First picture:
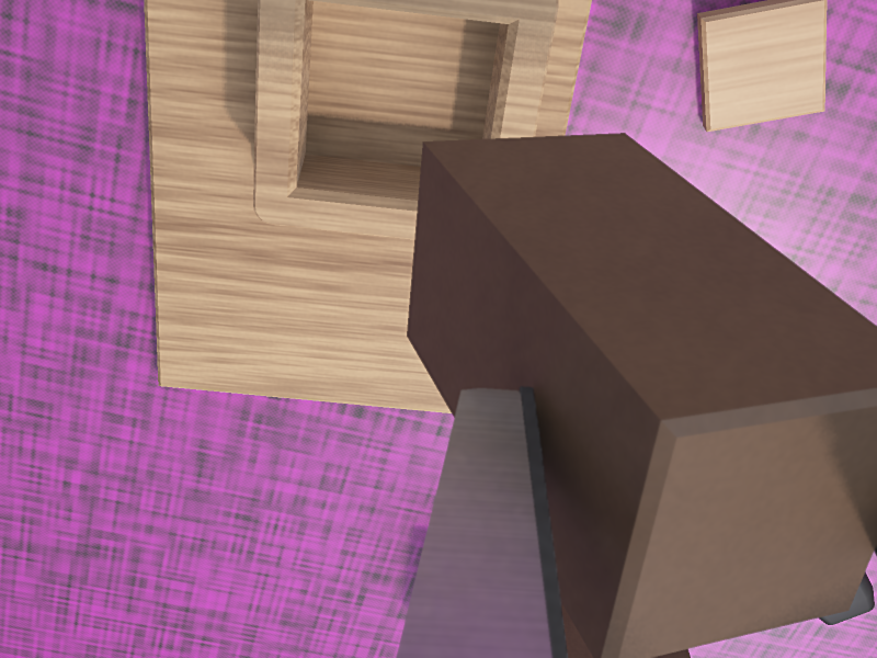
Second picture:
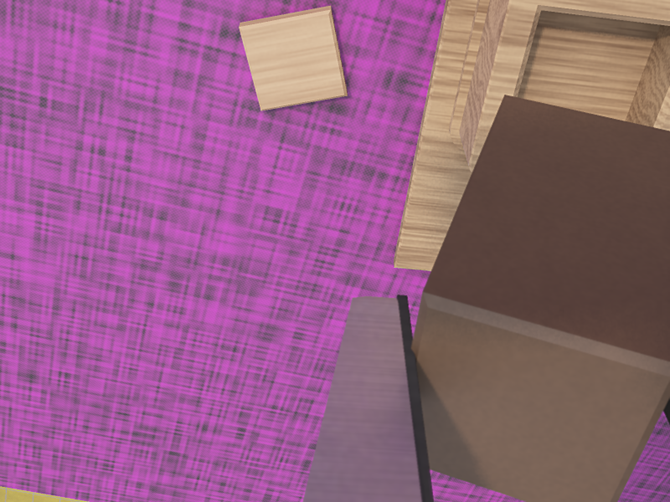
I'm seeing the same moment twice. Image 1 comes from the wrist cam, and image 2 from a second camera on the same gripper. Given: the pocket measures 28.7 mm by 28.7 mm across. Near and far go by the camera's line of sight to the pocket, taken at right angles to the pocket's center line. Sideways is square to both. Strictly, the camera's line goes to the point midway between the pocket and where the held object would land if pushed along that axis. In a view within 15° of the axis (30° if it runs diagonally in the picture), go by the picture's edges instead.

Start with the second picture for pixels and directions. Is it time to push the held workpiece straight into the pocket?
No. Swing the held workpiece's back end 15° to the right and 12° away from the viewer, pivoting on its leading end. Shift the held workpiece 11.1 mm to the right and 9.3 mm away from the viewer. Then slide it straight in.
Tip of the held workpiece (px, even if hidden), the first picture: (510, 232)
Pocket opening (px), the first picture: (397, 112)
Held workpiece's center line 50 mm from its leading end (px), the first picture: (756, 515)
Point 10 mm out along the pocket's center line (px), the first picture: (395, 138)
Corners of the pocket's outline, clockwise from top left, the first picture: (304, 2), (509, 26), (480, 210), (295, 190)
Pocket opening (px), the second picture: (594, 94)
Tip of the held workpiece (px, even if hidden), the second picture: (566, 182)
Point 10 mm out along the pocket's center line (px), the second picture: (609, 116)
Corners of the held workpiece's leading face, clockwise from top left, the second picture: (510, 99), (667, 133), (618, 259), (480, 224)
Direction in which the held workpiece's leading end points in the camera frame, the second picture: [0.33, -0.54, 0.78]
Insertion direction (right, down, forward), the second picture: [0.00, -0.58, 0.82]
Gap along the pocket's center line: 36.1 mm
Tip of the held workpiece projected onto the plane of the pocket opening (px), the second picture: (521, 88)
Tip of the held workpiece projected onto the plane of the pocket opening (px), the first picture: (495, 120)
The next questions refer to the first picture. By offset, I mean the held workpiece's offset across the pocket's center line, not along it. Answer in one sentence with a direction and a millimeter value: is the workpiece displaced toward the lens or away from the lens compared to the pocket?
It is displaced 1.7 mm away from the lens.
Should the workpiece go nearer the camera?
Yes
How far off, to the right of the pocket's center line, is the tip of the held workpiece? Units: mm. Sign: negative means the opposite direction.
14.4
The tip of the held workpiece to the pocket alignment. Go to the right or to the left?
Left
